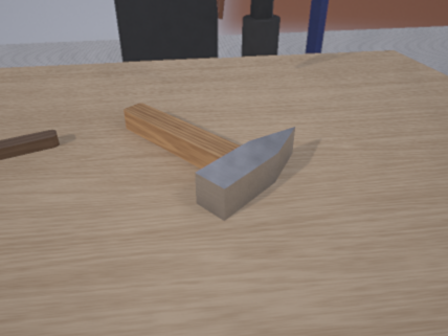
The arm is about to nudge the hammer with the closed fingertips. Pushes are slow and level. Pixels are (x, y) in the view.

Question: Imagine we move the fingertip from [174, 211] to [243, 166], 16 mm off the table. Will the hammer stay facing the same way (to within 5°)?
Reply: Yes
